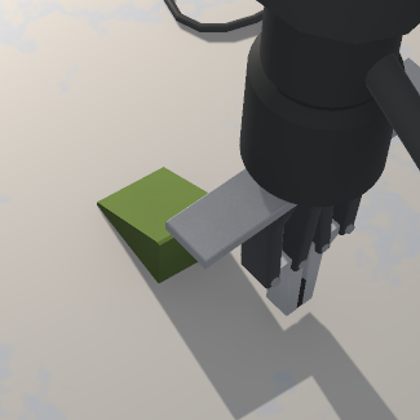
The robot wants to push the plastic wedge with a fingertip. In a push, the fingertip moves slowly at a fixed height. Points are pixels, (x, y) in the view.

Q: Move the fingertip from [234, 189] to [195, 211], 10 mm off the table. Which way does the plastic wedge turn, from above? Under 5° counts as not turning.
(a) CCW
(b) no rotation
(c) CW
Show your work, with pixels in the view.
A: In the view, it goes mostly left.
The center of mass is at [170, 223].
The push's line passes through the center of mass.
Pushing left, through the center of mass, slides it with almost no turn.
Answer: b
